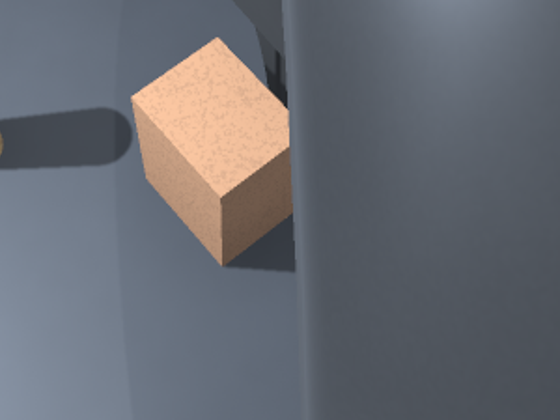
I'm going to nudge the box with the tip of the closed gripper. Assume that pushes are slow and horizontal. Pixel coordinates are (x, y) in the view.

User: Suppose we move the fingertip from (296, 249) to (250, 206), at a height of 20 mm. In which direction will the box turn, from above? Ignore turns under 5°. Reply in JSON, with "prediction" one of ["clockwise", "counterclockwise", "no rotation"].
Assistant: {"prediction": "no rotation"}
